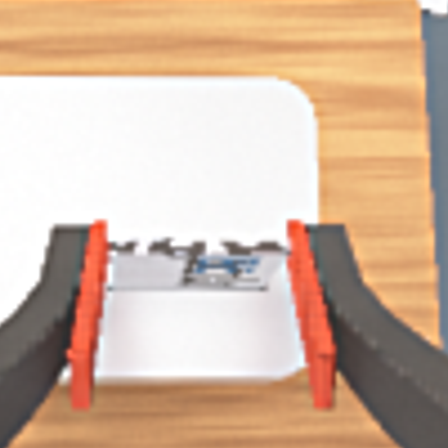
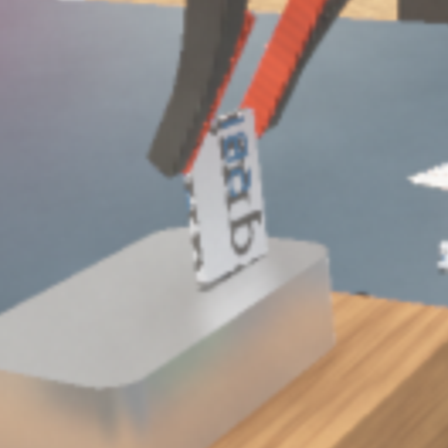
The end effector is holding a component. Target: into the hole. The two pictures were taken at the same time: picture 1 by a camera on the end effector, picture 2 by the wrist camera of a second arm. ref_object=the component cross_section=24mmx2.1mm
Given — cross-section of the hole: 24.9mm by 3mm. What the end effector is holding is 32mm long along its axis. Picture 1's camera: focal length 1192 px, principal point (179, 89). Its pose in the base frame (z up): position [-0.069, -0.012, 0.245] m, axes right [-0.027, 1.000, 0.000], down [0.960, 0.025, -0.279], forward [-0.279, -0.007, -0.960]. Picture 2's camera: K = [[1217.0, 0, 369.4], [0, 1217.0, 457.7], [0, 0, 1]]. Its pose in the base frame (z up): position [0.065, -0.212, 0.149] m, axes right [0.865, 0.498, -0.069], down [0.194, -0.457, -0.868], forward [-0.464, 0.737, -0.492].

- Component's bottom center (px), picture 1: (185, 282)
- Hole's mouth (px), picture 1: (187, 281)
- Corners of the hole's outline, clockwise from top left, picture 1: (108, 271), (265, 271), (266, 290), (108, 290)
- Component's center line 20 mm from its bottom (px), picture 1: (194, 261)
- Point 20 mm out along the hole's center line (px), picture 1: (188, 263)
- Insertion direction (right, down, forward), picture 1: [0.00, 0.28, 0.96]
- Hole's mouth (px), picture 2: (234, 270)
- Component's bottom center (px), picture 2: (233, 267)
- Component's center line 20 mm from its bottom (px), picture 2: (223, 176)
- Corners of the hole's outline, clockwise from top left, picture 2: (195, 290), (259, 251), (270, 252), (207, 292)
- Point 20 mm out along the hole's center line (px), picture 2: (222, 181)
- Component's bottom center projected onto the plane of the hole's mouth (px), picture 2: (234, 271)
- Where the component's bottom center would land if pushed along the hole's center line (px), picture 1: (185, 282)
